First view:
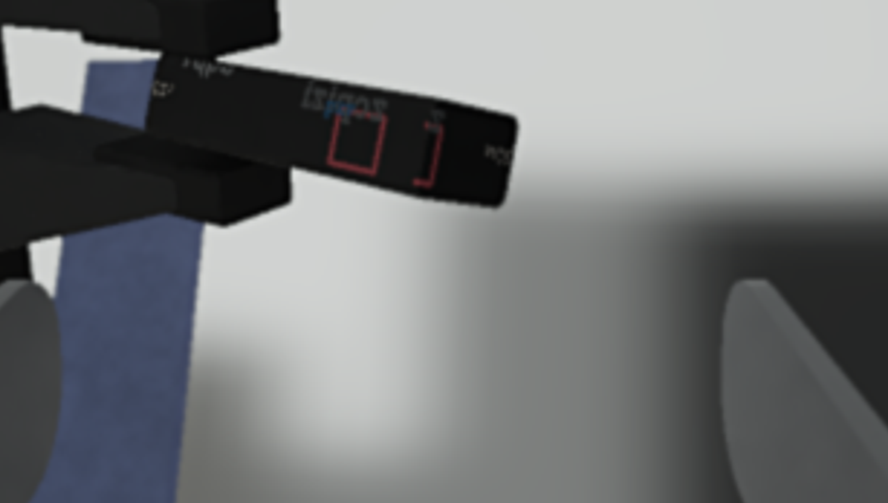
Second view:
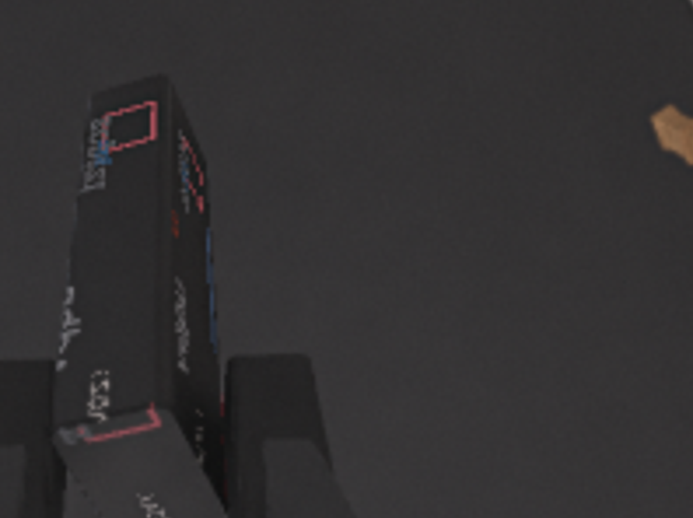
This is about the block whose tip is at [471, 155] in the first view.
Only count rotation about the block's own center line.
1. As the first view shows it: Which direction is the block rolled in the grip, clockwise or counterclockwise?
Clockwise

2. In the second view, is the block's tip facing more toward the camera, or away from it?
Away
